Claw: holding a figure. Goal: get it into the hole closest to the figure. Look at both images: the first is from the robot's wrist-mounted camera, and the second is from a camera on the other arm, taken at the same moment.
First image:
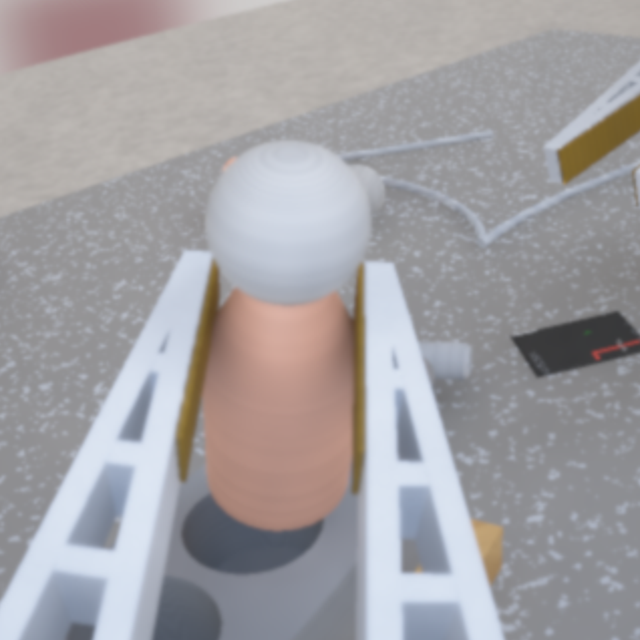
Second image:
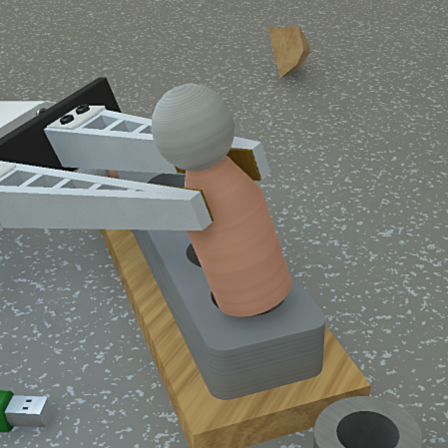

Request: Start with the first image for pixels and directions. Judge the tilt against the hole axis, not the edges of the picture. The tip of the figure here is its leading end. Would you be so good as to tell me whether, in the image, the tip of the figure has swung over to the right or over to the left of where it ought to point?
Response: It has swung 7° over to the left.
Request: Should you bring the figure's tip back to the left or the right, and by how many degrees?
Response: The right, 7°
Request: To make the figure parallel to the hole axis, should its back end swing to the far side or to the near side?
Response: Far side
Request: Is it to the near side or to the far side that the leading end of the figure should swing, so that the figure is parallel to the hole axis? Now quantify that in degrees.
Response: 15° to the near side
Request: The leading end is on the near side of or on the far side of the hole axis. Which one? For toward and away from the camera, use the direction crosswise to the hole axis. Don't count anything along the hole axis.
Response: Far side
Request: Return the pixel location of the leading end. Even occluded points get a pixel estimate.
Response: (277, 474)
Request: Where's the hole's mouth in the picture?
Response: (252, 524)
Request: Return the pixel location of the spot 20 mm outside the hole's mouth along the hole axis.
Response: (233, 437)
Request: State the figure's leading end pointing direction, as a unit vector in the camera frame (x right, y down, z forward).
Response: [-0.03, 0.87, 0.50]
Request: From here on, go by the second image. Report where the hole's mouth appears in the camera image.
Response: (248, 293)
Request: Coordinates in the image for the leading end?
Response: (254, 293)
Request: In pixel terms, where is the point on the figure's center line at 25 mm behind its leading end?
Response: (230, 227)
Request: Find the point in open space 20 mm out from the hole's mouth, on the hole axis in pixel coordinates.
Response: (247, 242)
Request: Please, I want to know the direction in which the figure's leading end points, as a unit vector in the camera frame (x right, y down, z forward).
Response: [0.28, 0.73, 0.62]
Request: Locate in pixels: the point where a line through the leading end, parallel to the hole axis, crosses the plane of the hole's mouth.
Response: (255, 307)
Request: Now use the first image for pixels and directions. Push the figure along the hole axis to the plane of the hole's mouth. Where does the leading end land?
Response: (282, 498)
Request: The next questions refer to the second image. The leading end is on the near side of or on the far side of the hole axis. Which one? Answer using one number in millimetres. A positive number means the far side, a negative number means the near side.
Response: -8.1
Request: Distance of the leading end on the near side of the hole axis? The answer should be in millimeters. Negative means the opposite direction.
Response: 8.1
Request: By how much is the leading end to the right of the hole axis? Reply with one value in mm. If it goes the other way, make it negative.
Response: 2.2
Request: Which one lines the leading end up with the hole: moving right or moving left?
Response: Left
